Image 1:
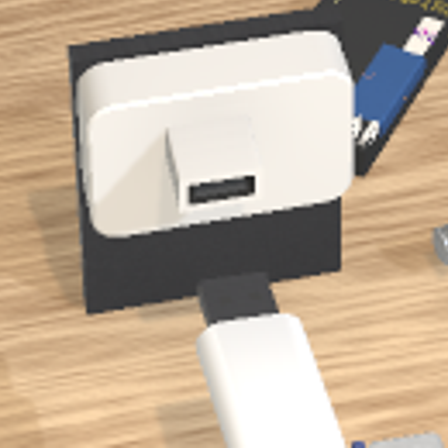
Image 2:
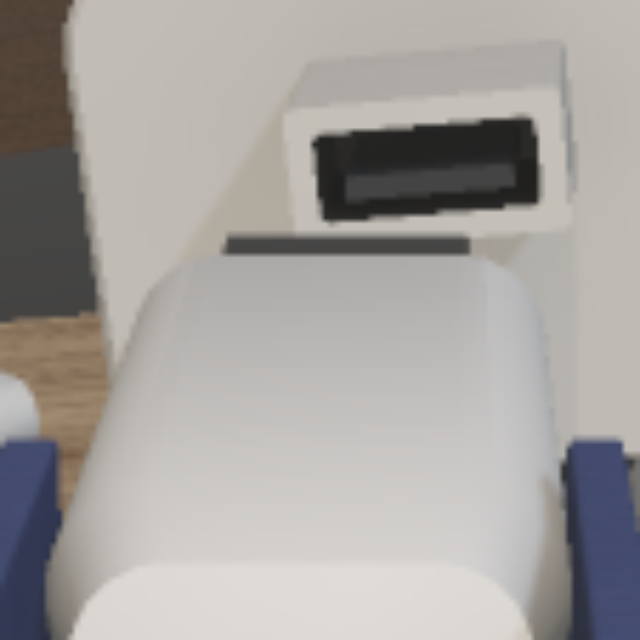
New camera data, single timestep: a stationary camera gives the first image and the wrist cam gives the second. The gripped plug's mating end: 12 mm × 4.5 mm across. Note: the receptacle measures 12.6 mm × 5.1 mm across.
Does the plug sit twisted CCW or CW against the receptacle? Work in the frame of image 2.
It sits twisted 5.6° CW.

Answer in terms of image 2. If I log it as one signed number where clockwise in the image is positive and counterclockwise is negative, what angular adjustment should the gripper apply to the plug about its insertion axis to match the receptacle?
-5.6°

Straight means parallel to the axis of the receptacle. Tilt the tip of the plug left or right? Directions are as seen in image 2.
Right

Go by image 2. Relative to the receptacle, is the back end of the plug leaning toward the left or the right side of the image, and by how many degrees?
Toward the right side, 2.9 degrees

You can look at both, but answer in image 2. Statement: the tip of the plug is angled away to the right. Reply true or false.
false

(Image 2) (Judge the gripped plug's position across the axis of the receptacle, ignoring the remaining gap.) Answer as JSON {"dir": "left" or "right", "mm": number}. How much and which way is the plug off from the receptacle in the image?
{"dir": "left", "mm": 2.7}

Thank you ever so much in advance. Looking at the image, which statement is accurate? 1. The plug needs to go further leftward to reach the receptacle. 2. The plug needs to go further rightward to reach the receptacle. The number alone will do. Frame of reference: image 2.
2
